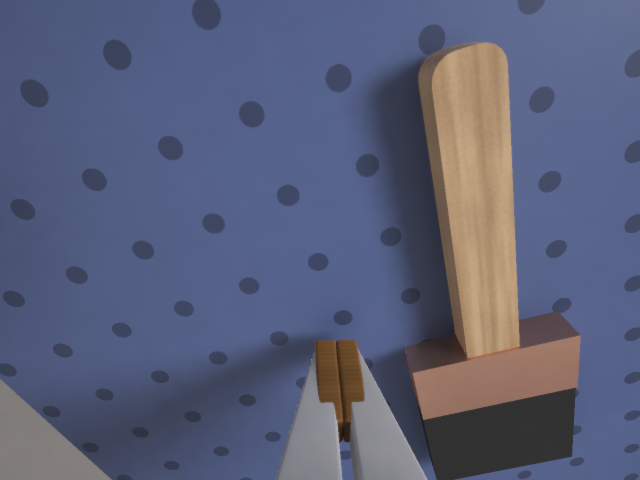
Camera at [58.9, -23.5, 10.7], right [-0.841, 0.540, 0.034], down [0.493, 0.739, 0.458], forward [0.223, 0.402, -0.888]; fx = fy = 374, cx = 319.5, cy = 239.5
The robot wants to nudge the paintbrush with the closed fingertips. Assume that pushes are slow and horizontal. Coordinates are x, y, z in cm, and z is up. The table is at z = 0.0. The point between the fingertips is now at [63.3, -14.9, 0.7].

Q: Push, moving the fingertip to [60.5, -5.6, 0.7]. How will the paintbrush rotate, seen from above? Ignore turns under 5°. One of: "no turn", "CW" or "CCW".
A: CCW
